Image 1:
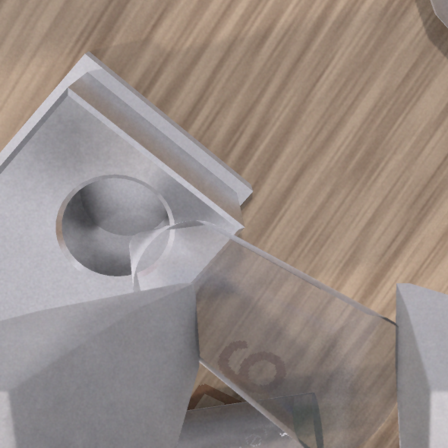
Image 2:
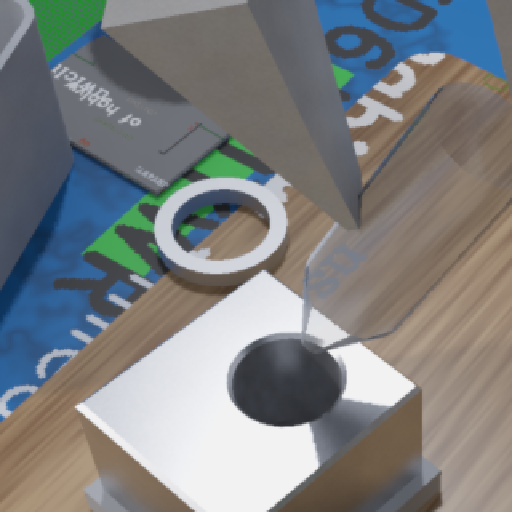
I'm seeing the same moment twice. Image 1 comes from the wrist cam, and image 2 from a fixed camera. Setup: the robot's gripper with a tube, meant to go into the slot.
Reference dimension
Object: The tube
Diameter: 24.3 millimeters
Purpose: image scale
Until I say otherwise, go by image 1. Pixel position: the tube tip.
[141, 244]
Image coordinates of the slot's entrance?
[116, 229]
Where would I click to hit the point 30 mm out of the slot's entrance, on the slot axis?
[103, 273]
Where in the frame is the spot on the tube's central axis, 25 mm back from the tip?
[195, 280]
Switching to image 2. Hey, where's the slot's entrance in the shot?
[287, 378]
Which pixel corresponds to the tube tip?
[313, 341]
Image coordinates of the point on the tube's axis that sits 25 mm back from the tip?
[363, 282]
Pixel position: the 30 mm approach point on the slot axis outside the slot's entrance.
[276, 294]
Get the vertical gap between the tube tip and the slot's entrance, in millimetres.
13.5 mm
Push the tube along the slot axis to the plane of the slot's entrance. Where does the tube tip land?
[316, 377]
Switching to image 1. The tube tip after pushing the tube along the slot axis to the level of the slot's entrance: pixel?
[144, 227]
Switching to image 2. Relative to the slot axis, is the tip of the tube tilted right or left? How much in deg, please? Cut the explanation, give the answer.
left, 28°
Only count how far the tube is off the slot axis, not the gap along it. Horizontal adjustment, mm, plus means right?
-6.8 mm
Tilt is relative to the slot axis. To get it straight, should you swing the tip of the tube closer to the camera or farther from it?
closer
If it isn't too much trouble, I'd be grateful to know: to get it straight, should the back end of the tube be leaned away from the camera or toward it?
Away
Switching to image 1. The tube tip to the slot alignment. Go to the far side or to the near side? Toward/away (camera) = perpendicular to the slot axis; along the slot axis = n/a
far side
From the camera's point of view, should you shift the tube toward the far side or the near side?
The far side
